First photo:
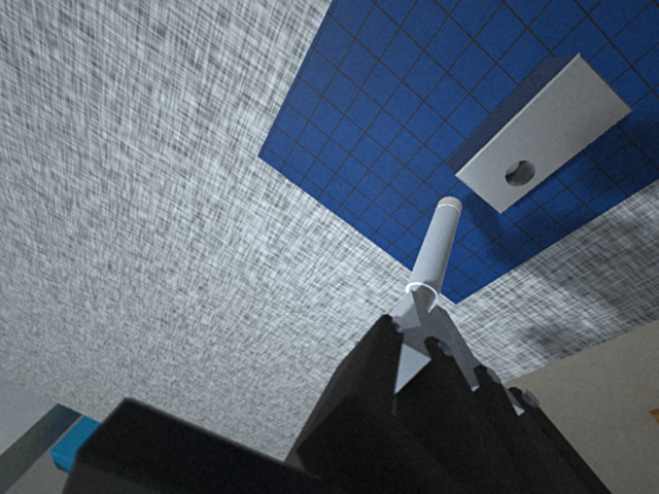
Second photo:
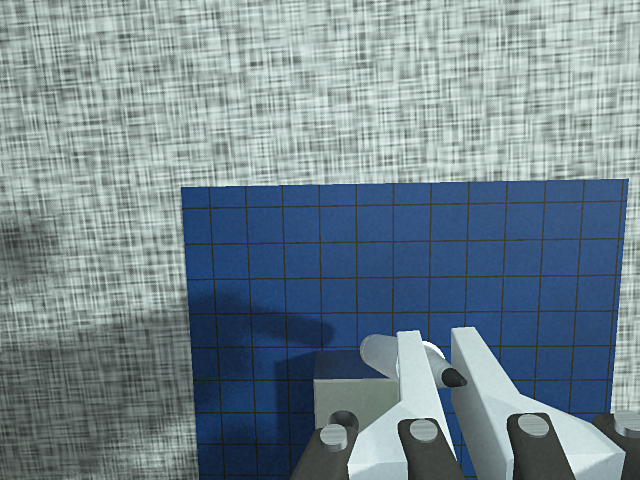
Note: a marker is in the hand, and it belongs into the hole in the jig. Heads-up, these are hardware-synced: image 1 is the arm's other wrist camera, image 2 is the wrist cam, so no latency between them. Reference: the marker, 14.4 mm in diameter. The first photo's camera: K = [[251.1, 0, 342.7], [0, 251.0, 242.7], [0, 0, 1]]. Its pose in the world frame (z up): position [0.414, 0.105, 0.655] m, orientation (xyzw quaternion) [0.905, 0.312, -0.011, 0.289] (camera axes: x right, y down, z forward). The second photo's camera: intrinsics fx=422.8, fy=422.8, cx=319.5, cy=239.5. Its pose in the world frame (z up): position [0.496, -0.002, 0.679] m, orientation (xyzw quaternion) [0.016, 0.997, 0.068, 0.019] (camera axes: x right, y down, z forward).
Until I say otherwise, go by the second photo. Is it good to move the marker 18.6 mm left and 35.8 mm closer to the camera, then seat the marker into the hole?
No. That move goes the wrong way. Tilt the marker's back end 7 deg left and 18 deg farther from the camera, pivoting on its leading end. Move the marker 18.6 mm left and 35.8 mm farther from the camera. Then push it straight in.
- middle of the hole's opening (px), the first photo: (520, 173)
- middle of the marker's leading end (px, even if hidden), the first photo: (449, 205)
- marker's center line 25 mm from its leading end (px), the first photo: (442, 229)
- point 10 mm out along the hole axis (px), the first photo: (527, 179)
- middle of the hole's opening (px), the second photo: (343, 425)
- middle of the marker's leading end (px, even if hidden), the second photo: (375, 350)
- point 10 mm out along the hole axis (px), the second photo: (343, 437)
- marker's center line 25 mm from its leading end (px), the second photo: (386, 354)
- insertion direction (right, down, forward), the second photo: [0.04, -0.14, 0.99]
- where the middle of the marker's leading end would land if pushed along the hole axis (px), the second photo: (374, 348)
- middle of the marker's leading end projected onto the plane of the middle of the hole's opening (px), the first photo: (449, 204)
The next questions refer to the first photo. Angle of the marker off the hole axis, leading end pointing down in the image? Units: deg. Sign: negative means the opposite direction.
-12
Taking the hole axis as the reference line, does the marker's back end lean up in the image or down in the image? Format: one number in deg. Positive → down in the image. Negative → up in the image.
12
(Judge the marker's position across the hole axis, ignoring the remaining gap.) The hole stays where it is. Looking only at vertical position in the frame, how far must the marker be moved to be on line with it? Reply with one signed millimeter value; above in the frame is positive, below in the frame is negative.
+21.8 mm
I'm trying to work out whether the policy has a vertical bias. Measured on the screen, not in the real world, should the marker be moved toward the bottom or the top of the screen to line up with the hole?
Top
